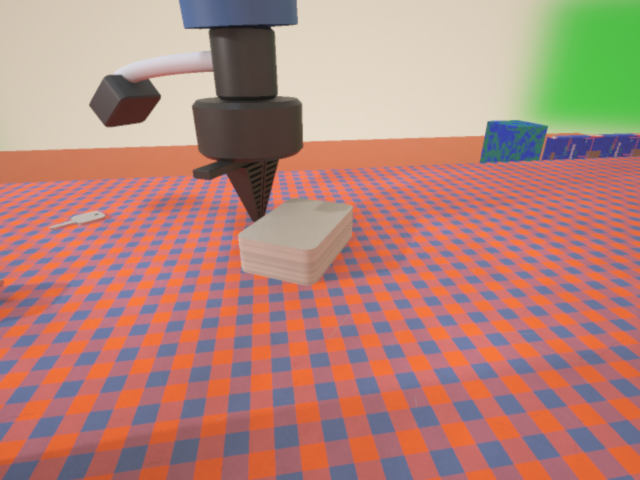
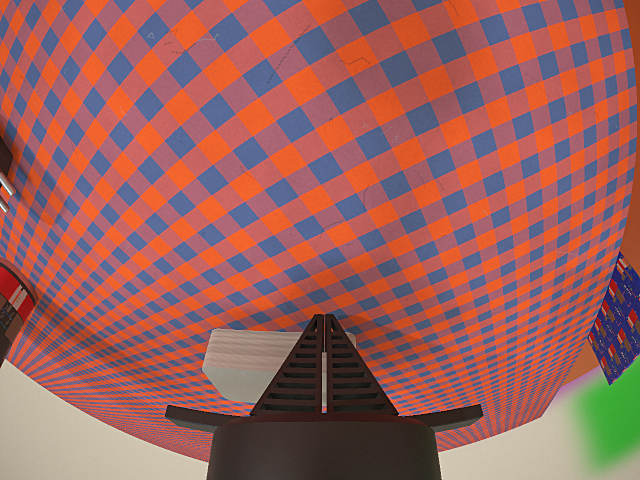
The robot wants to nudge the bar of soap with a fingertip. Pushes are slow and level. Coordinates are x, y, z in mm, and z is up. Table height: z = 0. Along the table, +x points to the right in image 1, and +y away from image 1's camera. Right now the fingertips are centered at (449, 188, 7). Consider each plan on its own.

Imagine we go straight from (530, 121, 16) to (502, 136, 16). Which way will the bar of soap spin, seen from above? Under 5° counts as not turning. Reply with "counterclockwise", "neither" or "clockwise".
neither

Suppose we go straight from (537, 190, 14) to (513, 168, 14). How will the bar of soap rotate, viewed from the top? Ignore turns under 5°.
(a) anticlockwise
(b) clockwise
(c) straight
c

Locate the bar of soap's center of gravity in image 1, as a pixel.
(301, 235)
